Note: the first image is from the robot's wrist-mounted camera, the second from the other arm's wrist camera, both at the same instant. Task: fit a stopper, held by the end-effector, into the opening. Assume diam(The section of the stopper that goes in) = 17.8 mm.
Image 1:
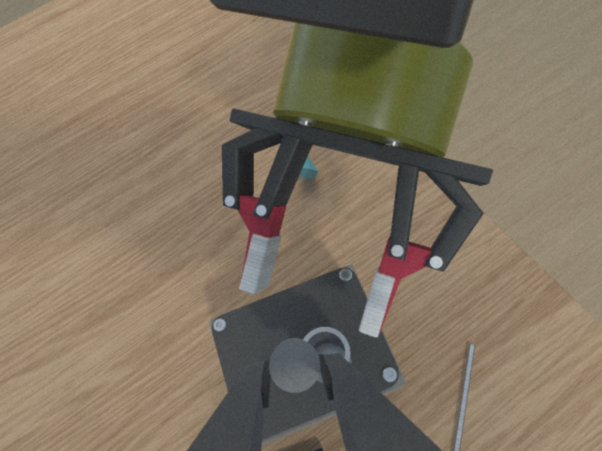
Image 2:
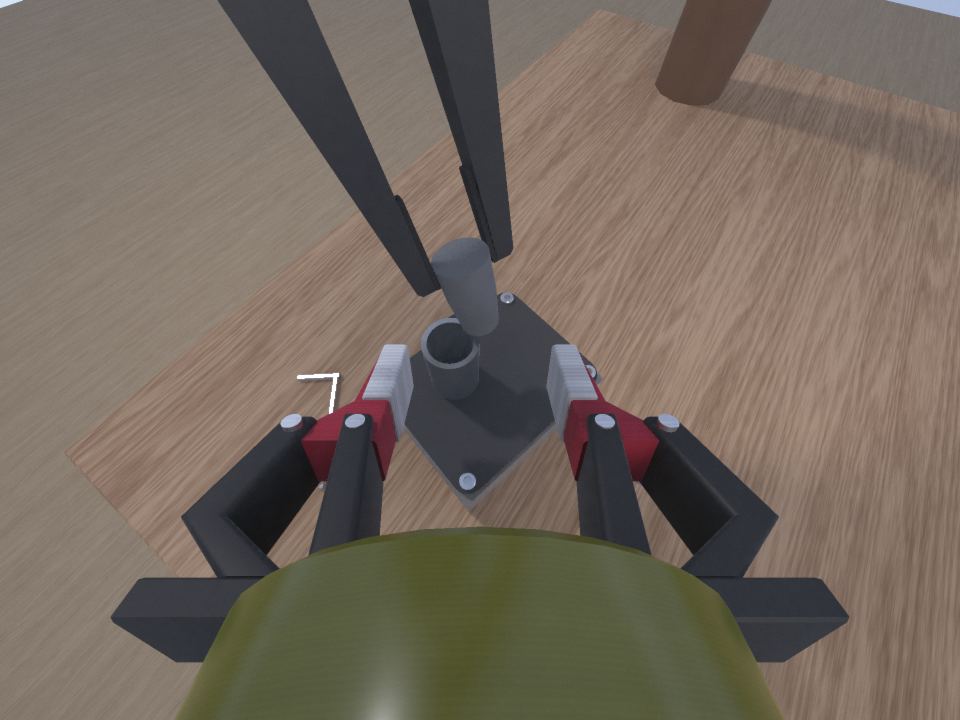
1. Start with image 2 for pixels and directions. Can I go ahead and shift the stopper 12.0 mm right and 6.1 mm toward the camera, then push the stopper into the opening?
Not yet. That move goes the wrong way. Tilt the stopper's rear end 12° right and 10° toward the camera, pivoting on its tip. Shift the stopper 12.0 mm left and 6.1 mm toward the camera. Then guide it straight in.
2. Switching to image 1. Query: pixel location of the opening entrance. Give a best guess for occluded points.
[324, 352]
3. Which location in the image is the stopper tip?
[293, 357]
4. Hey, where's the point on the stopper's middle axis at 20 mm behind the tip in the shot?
[294, 362]
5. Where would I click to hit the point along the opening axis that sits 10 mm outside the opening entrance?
[323, 348]
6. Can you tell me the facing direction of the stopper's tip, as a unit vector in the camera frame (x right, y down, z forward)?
[-0.03, 0.21, 0.98]
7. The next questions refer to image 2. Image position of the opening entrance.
[450, 342]
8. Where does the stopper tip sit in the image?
[480, 321]
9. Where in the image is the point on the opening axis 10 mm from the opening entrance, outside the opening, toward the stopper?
[448, 328]
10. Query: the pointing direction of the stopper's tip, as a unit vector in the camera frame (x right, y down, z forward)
[0.21, 0.56, 0.80]
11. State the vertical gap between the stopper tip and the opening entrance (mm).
4.0
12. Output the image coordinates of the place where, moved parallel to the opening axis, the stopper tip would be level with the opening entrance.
[480, 327]
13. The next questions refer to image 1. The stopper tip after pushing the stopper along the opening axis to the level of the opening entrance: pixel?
[295, 358]
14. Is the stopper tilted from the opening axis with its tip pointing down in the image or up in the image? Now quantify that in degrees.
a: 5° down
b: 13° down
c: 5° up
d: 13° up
d
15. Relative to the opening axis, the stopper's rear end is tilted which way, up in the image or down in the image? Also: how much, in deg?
13° down
